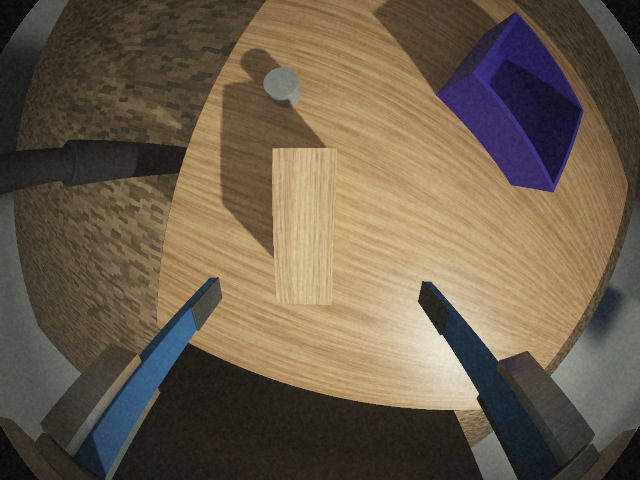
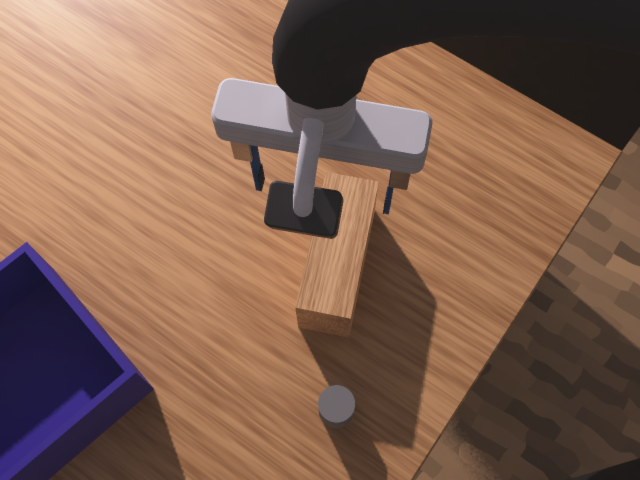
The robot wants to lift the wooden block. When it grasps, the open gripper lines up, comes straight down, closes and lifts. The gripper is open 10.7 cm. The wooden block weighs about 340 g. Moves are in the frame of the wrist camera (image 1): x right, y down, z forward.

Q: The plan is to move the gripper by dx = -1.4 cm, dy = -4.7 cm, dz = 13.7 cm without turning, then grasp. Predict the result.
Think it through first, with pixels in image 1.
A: Open fingertips: [259, 220] and [355, 222]
Their height above the table: 1.8 cm
Way in: clear.
The fingers overlap it by 5.6 cm from their tips.
Width at the pads: 5.2 cm
Once gripped, the pads press on it head-on.
Weight: about 340 g
Center of mass: [306, 223], 0.1 cm horizontally from the middle of where it's gripped
The pads can hold that.
Answer: It's held firmly, and lifts cleanly.

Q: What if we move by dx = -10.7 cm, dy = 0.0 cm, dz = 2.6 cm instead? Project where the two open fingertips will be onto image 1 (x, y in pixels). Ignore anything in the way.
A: [124, 271] and [236, 283]

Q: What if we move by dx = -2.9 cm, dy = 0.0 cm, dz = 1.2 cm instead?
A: [188, 281] and [364, 289]

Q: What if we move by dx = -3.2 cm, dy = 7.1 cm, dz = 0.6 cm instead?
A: [194, 380] and [354, 396]

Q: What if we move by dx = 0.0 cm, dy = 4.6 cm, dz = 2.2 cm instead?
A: [240, 347] and [400, 350]
